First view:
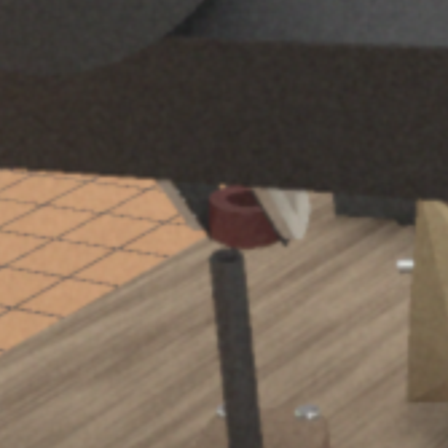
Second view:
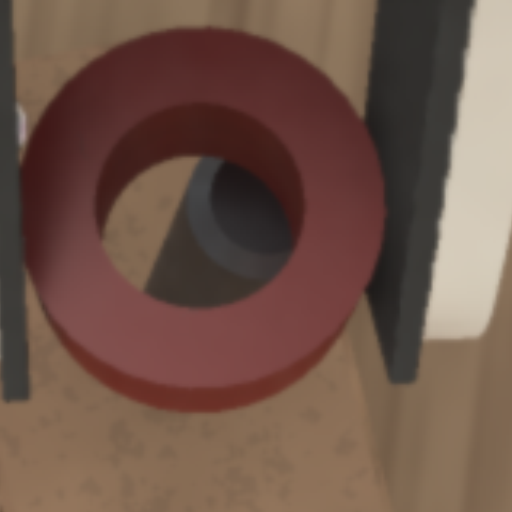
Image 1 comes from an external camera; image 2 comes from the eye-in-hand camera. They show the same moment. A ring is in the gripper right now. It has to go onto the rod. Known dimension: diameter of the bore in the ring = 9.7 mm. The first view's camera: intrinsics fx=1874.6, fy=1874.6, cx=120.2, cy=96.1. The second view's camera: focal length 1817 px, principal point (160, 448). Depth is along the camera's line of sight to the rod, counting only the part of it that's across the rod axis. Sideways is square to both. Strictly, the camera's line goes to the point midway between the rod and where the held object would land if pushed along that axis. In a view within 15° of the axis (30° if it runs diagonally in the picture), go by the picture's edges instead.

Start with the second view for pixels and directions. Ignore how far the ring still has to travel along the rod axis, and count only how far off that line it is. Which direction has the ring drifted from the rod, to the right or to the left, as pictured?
It has drifted to the left.
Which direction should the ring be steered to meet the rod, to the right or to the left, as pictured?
It should be steered to the right.
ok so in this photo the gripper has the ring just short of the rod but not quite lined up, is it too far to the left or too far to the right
too far to the left
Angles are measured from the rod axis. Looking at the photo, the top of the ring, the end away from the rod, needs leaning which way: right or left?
right
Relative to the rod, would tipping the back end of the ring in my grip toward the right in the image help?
Yes
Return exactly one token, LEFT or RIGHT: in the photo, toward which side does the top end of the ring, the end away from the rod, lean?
LEFT
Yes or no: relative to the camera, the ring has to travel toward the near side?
No
